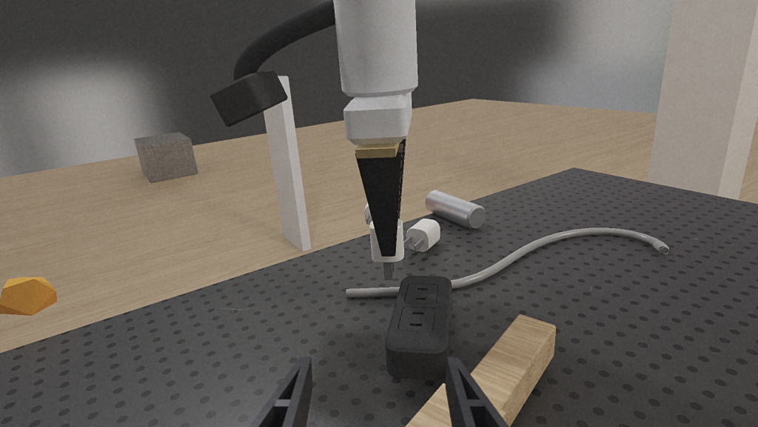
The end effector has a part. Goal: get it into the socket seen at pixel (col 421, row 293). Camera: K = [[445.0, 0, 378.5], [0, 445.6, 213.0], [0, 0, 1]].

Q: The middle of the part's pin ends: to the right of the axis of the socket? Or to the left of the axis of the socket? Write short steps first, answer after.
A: Tip at (389, 276), socket at (421, 293)
Gap along the axis ≈ 0.4 mm
Pushed straight in, it lands at (389, 276)
Its miss has a component of 30.9 px to the left
Scale that way ≈ 1.37 px/mm
Offset = 30.9 / 1.37 = 22.6 mm
Answer: left
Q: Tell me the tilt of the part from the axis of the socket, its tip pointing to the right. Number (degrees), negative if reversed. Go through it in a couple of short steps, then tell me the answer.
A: Tip at (389, 276)
10 mm back along its center line: (388, 264)
If it were straight, that would be at (388, 264)
The difference has a component of 0.0 px to the left
At about 1.33 px/mm, that's 0.0 / 1.33 = 0.0 mm
Its top leans asin(0.0 / 10) = 0° that way
Answer: 0
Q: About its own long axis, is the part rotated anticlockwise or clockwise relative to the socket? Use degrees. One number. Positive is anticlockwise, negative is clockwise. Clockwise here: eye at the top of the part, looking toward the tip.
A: +4
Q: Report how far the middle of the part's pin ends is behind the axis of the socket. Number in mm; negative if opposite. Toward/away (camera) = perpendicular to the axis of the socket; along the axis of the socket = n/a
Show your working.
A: Tip at (389, 276), socket at (421, 293)
Gap along the axis ≈ 0.4 mm
Pushed straight in, it lands at (389, 276)
Its miss has a component of 18.5 px away from the viewer
Scale that way ≈ 0.69 px/mm
Offset = 18.5 / 0.69 = 26.8 mm
Answer: +26.8
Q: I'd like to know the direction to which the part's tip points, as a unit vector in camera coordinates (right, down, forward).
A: [0.07, 0.94, 0.33]
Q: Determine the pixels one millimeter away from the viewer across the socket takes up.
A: 0.8
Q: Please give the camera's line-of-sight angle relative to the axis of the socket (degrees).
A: 59°
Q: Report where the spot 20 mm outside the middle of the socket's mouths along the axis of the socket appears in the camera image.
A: (420, 268)
